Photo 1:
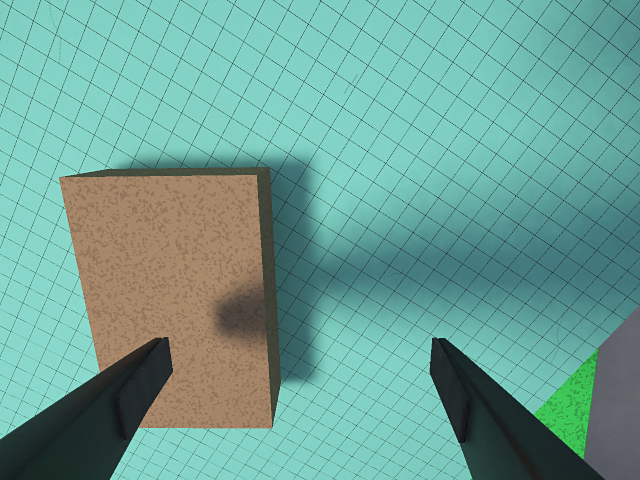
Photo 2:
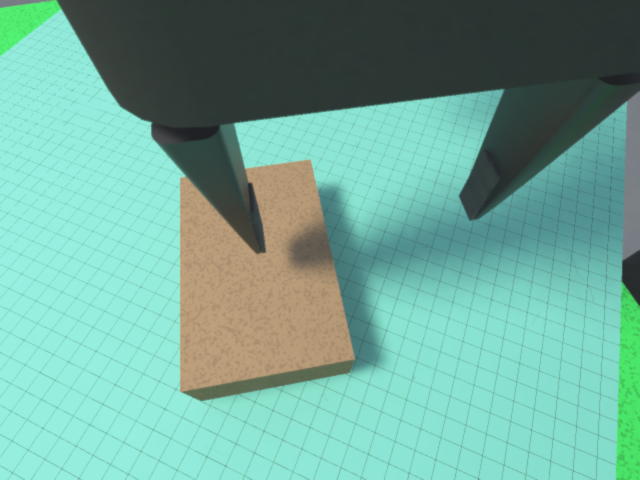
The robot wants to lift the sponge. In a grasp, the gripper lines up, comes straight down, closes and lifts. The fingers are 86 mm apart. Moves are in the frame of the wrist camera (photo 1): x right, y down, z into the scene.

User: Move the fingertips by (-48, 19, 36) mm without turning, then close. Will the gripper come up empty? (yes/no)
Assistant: no
